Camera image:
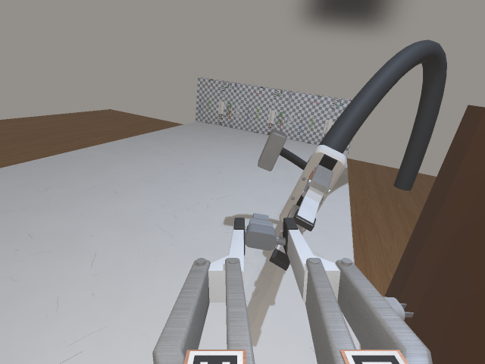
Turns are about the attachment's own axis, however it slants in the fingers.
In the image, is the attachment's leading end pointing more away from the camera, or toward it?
Away
